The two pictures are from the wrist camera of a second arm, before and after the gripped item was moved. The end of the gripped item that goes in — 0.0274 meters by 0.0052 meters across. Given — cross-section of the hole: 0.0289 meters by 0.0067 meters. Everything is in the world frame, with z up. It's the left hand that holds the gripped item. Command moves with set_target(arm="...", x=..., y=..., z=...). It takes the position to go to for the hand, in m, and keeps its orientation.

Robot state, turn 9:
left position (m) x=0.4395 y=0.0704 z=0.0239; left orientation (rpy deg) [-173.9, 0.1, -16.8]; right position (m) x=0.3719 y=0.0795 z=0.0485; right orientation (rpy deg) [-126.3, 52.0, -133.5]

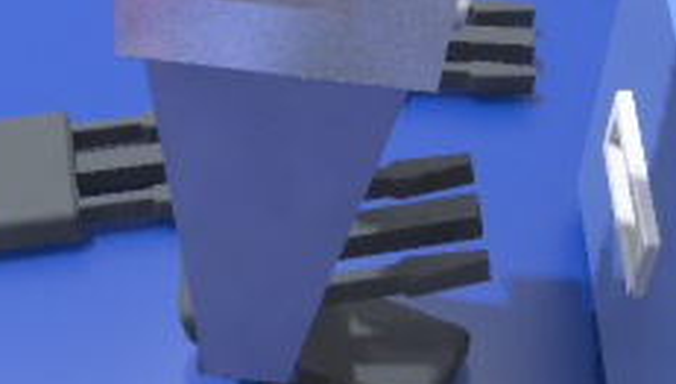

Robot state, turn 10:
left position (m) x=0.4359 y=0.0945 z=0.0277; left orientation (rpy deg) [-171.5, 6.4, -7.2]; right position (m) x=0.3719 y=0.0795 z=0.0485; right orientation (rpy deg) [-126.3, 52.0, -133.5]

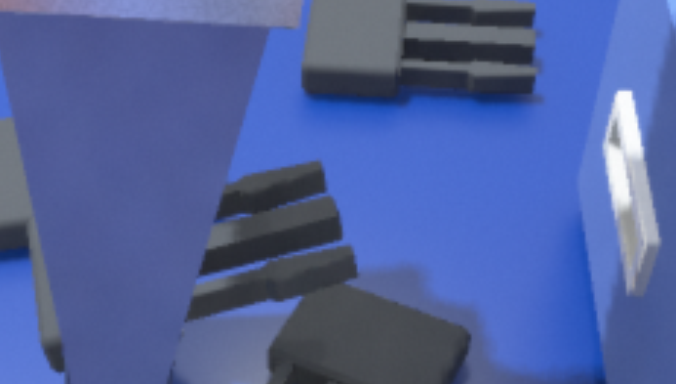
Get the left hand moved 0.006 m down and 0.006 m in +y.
set_target(arm="left", x=0.4359, y=0.1005, z=0.0217)
